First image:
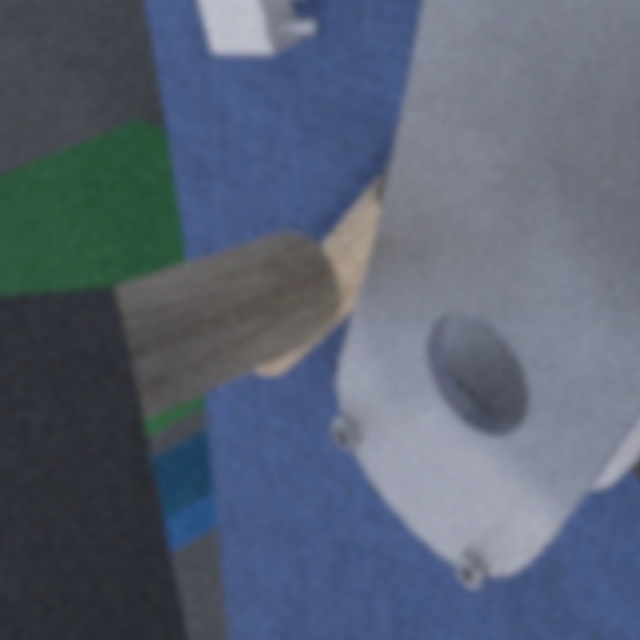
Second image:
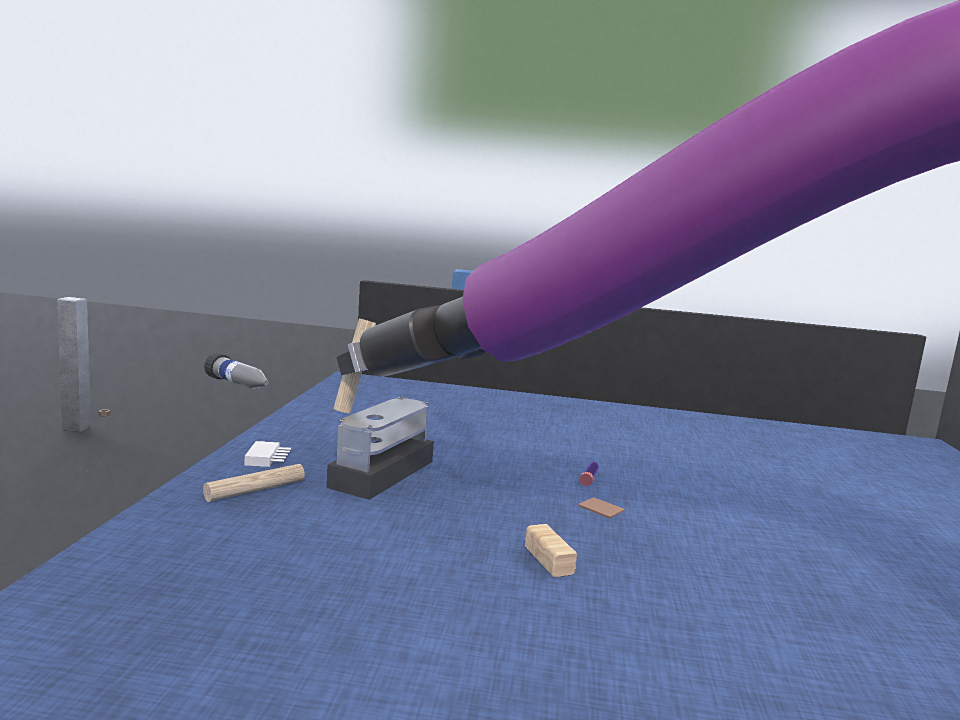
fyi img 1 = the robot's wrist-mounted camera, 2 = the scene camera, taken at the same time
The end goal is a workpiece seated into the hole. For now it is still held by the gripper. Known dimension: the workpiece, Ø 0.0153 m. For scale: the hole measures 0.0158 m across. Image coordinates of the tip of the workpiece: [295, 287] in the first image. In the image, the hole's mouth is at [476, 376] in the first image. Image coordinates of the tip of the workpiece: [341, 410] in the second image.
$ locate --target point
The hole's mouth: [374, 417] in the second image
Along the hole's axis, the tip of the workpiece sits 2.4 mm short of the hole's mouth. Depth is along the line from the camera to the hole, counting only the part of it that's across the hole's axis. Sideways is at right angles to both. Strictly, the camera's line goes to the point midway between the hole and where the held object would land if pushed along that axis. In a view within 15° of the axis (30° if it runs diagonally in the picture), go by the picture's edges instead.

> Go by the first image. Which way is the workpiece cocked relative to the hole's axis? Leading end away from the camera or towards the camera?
away

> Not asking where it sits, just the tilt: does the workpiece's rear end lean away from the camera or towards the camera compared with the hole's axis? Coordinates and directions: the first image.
towards

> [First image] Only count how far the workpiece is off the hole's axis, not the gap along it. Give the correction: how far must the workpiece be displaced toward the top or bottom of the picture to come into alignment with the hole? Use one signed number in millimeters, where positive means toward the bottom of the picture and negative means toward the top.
+21.2 mm

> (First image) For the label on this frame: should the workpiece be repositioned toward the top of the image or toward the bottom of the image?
Bottom

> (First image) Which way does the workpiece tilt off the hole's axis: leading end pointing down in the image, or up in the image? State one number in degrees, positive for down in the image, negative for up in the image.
3

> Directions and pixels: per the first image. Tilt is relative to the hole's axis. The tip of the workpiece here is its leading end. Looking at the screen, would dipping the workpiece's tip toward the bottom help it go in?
No

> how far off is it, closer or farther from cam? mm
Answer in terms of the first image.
farther, 20.8 mm
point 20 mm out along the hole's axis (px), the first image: [349, 465]
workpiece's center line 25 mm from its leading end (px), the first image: [158, 341]
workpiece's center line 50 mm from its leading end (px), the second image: [357, 355]
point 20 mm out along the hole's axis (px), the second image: [376, 395]
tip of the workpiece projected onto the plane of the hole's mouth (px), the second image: [341, 413]
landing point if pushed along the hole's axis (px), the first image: [308, 280]

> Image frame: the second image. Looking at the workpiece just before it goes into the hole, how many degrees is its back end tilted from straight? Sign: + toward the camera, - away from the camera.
-11°

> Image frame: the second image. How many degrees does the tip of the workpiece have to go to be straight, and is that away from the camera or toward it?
11°, away from the camera
